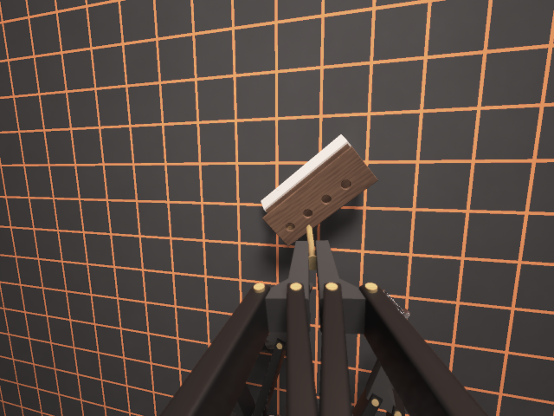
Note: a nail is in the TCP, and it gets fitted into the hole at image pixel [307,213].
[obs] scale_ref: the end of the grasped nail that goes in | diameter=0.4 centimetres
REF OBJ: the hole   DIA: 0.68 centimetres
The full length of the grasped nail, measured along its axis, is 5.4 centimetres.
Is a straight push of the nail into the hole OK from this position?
Not yet. Shift the nail 6.4 mm nearer to the camera. Then slide it straight in.
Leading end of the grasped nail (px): (308, 225)
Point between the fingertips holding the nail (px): (312, 253)
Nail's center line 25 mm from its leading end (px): (310, 239)
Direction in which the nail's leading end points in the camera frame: [0.07, -0.33, 0.94]
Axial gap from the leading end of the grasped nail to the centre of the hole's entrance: 7.2 mm
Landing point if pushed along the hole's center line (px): (308, 221)
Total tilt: 2°
